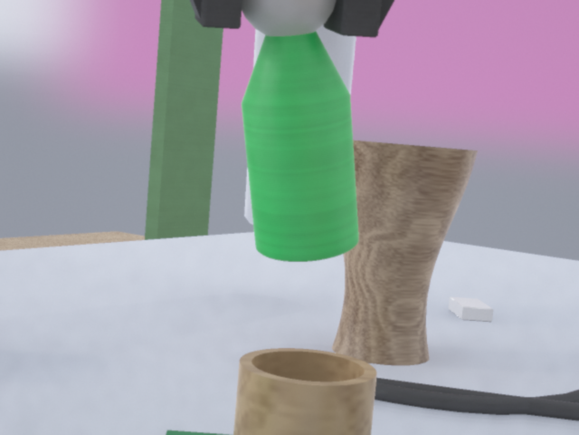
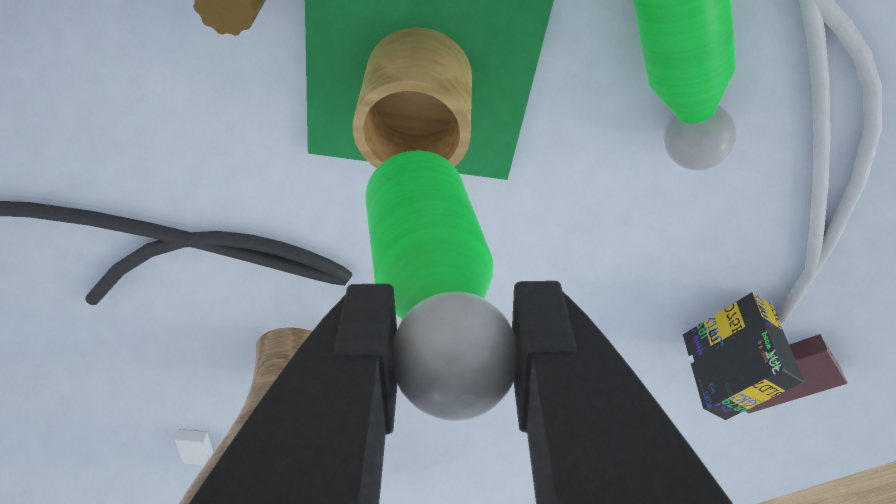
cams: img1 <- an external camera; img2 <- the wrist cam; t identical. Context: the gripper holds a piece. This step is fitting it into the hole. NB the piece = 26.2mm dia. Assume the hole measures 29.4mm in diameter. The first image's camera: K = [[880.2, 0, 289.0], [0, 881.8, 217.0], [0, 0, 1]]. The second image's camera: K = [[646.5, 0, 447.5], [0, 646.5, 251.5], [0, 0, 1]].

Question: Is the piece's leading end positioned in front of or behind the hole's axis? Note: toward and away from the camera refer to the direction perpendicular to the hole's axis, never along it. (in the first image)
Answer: In front
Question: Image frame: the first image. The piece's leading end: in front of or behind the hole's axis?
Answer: In front
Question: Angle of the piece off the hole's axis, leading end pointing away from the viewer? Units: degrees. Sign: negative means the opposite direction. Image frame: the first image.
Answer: +13
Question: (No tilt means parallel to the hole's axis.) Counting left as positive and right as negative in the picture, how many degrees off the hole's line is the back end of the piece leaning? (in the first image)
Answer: 9°
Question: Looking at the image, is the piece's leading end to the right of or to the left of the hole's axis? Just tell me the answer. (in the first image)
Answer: Left
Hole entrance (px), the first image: [308, 365]
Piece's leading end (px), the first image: [307, 243]
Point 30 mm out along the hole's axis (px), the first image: [318, 250]
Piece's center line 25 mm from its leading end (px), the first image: [299, 147]
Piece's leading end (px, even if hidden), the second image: [414, 195]
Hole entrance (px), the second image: [411, 133]
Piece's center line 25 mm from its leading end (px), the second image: [427, 246]
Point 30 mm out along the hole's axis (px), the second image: [402, 197]
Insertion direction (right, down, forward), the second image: [0.04, -0.70, 0.71]
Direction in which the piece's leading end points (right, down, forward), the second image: [-0.16, -0.54, 0.82]
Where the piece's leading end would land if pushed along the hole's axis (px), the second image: [422, 127]
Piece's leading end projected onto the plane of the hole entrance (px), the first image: [296, 367]
